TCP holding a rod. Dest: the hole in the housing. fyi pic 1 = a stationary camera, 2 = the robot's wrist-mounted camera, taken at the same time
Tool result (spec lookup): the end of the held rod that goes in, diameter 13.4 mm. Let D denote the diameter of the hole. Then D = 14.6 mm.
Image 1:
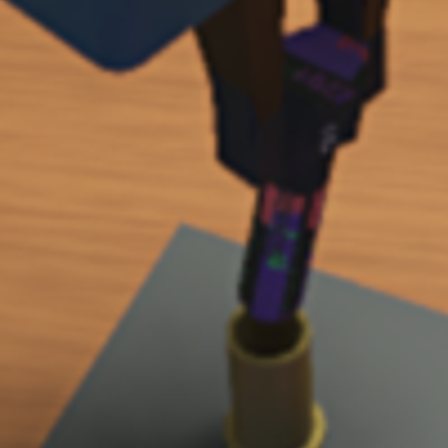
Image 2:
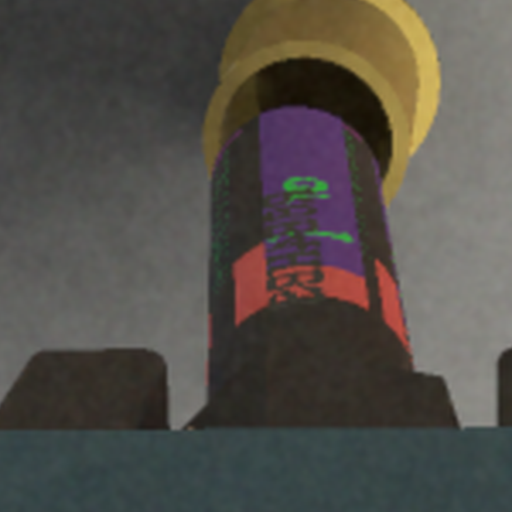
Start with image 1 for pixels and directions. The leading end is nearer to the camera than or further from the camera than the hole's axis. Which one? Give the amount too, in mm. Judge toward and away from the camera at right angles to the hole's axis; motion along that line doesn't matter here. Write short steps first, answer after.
Leading end at (270, 294), hole at (268, 330)
Gap along the axis ≈ 12.9 mm
Pushed straight in, it lands at (272, 333)
Its miss has a component of 3.4 px nearer to the camera
Scale that way ≈ 3.9 px/mm
Offset = 3.4 / 3.9 = 0.9 mm
Answer: 0.9 mm nearer
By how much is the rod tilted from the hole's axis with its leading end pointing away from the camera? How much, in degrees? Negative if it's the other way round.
2
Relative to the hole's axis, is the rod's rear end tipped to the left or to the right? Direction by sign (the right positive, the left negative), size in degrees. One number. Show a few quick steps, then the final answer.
Leading end at (270, 294)
50 mm back along its center line: (304, 135)
If it were straight, that would be at (260, 129)
The difference has a component of 42.9 px to the right
At about 5.3 px/mm, that's 42.9 / 5.3 = 8.1 mm
Its rear end leans asin(8.1 / 50) = 9° that way, so its leading end points to the left
Answer: 9
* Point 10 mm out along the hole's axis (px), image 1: (266, 299)
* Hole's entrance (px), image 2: (306, 143)
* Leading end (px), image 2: (295, 188)
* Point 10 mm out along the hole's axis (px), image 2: (297, 165)
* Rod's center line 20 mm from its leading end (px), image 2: (303, 280)
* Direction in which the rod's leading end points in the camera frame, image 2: [-0.12, -0.39, 0.91]
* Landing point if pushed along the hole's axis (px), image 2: (307, 157)
